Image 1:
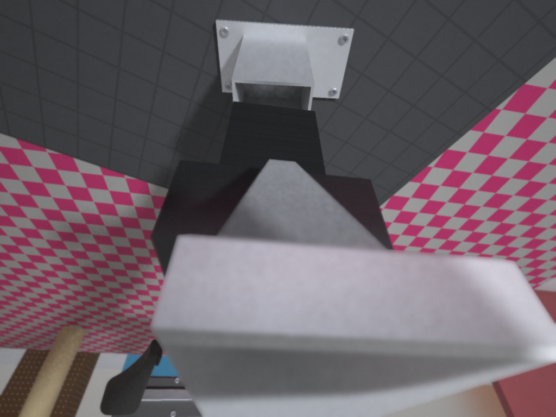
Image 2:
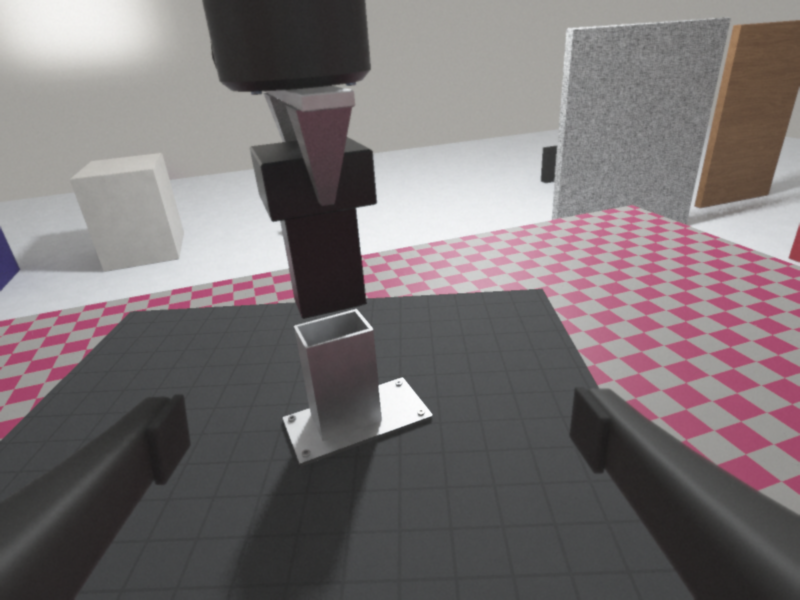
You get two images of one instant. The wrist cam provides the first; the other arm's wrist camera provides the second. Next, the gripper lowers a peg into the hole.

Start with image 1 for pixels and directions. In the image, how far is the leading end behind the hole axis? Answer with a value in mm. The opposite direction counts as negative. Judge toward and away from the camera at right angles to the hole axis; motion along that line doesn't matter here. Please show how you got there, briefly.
Image 1: leading end at x=271, y=129, hole at x=272, y=109
Image 2: leading end at x=330, y=303, hole at x=332, y=327
Let g be the gap along the axis, d the offset away from image 1's camera, and s the offset to the right in image 1
s ≈ 0.2 mm
In image 1 it looks 9.5 mm out along the axis: 0.47 g + 0.88 d = 9.5
In image 2 it looks 14.6 mm out along the axis: 0.87 g - 0.48 d + 0.12 s = 14.6
Solving: g = 17.5 mm, d = 1.4 mm
Answer: +1.4

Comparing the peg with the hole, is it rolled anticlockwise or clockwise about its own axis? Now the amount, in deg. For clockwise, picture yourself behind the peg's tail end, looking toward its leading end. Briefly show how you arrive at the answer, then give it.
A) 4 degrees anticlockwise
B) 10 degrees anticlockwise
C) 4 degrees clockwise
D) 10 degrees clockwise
Across its leading end, its midline runs from x=236, y=125 to x=306, y=133
Matched to the hole, that would run from x=236, y=127 to x=307, y=130
So it's rolled about 4° clockwise
Answer: C

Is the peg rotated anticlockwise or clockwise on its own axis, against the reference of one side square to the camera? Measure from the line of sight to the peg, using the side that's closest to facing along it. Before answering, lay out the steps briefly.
Across its leading end, its midline runs from x=236, y=125 to x=306, y=133
Square to the camera, that would run from x=236, y=127 to x=307, y=130
So it's rolled about 5° clockwise
Answer: clockwise
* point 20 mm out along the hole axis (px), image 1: x=271, y=129
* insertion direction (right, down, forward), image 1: [0.00, -0.74, 0.67]
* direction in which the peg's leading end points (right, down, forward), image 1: [0.00, -0.74, 0.67]
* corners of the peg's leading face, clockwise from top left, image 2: x=296, y=301, x=353, y=289, x=364, y=305, x=304, y=318
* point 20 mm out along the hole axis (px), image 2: x=328, y=298
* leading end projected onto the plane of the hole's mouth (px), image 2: x=333, y=328
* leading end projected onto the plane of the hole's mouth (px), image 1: x=272, y=111
